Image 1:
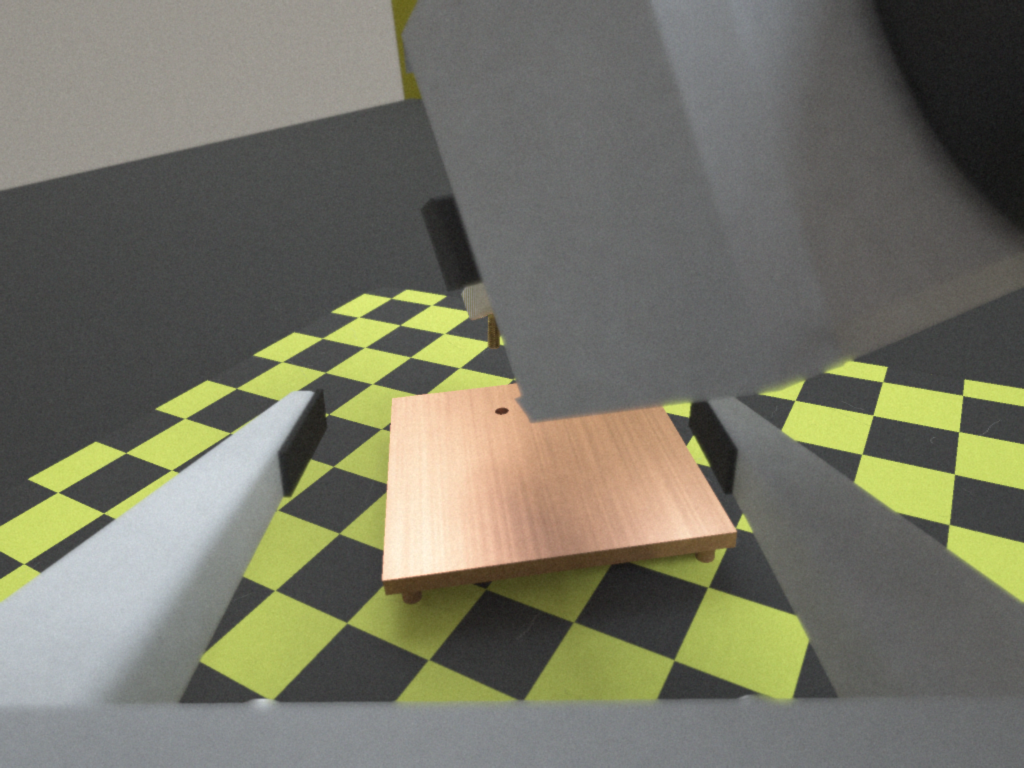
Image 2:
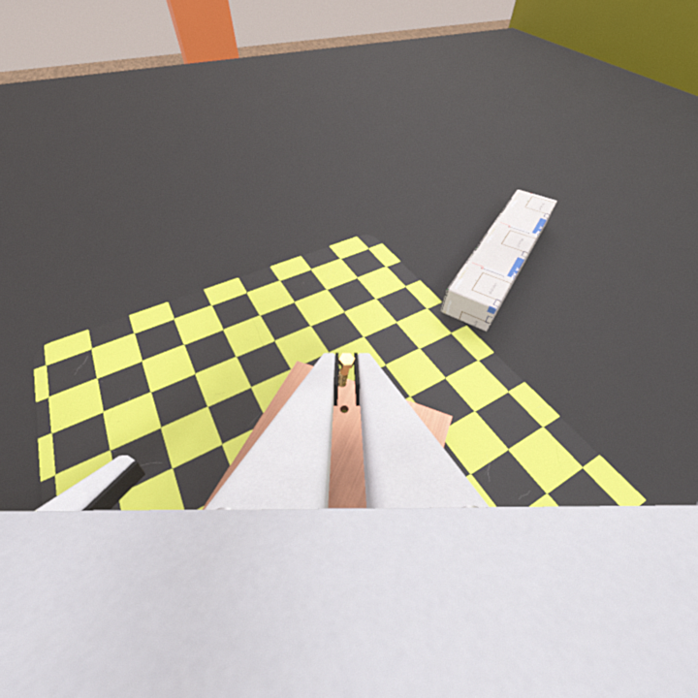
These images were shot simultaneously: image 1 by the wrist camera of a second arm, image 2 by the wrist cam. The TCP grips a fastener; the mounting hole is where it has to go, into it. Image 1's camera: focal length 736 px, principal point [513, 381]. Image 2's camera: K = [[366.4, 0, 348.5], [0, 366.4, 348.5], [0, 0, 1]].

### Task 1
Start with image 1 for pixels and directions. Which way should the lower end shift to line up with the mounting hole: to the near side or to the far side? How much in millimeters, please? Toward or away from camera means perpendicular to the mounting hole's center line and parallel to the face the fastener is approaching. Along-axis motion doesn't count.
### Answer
far side, 0.5 mm
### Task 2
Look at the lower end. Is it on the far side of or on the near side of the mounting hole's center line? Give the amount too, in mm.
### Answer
near side, 0.5 mm
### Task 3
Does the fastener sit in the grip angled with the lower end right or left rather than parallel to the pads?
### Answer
left
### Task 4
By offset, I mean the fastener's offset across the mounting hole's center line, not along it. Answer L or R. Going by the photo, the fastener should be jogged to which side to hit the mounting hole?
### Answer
R
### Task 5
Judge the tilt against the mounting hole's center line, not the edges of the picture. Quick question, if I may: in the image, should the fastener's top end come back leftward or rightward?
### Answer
It should come back 6° leftward.
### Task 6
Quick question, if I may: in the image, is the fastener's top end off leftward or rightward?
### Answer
It is off 6° rightward.
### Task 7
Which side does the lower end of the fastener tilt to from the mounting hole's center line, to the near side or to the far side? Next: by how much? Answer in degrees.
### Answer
near side, 2 deg
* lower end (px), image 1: [493, 346]
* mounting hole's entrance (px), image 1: [501, 411]
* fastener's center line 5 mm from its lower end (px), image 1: [494, 331]
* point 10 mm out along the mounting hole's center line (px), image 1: [499, 384]
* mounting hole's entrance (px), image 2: [344, 409]
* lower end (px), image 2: [342, 383]
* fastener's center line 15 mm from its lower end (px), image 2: [345, 365]
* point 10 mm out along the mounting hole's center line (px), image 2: [344, 399]
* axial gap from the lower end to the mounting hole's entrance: 23.8 mm
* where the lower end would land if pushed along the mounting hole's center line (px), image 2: [342, 409]
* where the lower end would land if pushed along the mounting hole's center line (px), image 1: [499, 412]
